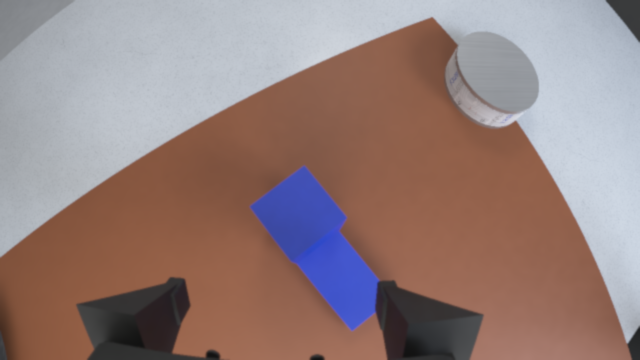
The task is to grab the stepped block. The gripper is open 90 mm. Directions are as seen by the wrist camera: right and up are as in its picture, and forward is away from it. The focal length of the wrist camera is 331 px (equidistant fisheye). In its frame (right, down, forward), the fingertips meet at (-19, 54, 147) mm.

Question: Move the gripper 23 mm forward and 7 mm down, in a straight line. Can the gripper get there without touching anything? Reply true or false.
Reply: true
